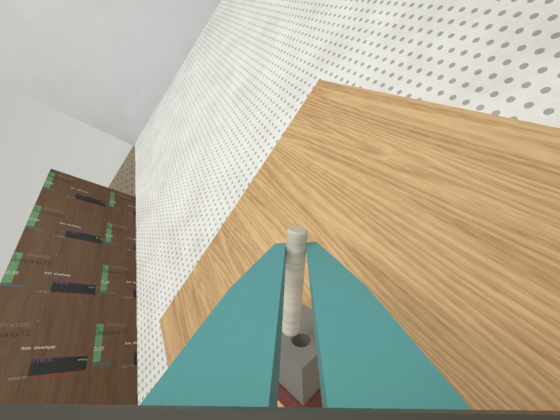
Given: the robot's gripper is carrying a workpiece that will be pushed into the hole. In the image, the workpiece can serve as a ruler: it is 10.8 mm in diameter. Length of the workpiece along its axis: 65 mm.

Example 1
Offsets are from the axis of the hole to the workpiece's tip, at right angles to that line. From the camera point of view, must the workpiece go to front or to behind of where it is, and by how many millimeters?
To behind, 2 mm
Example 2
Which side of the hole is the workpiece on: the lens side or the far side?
the lens side
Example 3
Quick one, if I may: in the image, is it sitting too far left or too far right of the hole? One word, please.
left
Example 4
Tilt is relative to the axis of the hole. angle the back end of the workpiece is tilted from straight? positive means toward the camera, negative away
+2°
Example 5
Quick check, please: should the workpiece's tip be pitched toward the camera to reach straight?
Yes
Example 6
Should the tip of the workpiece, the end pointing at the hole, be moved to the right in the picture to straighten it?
Yes
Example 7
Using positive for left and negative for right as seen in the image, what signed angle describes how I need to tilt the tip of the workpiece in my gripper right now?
-6°
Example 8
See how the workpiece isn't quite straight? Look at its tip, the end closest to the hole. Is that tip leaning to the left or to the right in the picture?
Left
